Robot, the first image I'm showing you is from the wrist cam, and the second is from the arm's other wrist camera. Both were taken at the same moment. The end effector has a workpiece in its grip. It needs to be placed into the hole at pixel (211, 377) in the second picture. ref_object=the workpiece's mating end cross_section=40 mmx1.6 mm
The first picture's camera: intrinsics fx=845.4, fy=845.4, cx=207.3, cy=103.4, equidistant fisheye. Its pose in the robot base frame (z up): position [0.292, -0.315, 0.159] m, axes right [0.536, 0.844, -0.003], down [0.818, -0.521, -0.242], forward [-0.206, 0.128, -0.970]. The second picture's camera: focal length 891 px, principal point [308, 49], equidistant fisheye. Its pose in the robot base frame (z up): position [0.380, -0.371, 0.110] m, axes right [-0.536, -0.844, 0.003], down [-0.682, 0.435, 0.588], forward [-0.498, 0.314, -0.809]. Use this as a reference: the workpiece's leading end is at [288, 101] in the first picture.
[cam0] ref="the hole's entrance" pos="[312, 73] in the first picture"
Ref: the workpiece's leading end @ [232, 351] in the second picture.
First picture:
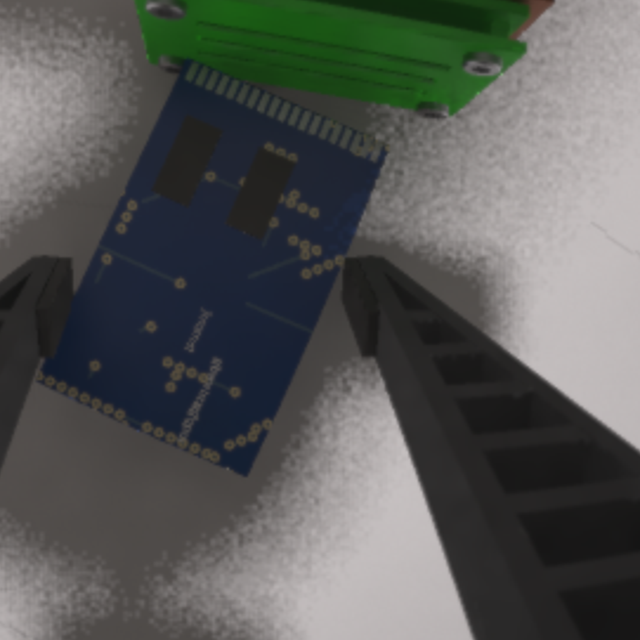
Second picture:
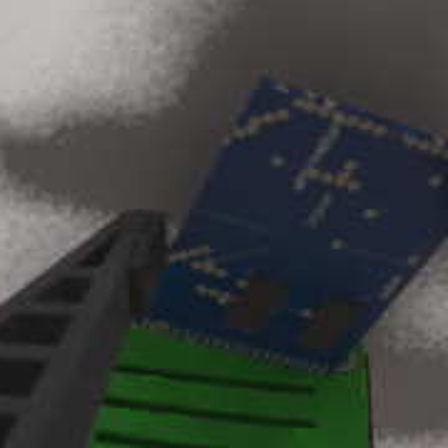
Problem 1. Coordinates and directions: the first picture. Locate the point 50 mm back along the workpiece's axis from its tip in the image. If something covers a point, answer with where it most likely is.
[172, 359]
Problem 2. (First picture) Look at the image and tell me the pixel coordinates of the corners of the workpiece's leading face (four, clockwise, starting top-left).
[187, 57], [390, 144], [388, 146], [188, 59]
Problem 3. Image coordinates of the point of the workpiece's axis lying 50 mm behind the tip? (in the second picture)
[347, 184]
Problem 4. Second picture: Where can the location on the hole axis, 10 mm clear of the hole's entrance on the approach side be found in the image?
[216, 349]
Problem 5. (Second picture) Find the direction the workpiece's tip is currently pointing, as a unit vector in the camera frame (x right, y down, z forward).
[-0.41, 0.73, 0.54]
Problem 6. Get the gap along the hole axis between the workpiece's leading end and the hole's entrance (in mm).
4.9 mm
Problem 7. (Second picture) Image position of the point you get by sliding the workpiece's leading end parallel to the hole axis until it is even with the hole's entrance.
[229, 364]
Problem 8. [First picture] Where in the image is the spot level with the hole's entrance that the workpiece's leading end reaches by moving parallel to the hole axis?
[292, 75]
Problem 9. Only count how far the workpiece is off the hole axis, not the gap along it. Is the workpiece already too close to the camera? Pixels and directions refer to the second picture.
No
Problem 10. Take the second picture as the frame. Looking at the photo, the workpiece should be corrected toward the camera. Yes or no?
Yes
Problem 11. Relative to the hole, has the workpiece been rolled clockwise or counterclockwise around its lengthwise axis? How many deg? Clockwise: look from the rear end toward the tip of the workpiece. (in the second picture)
0 degrees
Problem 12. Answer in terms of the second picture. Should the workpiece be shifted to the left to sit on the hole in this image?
Yes
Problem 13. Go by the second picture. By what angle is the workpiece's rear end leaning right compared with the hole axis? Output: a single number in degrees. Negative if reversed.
+14
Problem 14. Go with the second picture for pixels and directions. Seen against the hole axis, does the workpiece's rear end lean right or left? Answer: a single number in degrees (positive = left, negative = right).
-14
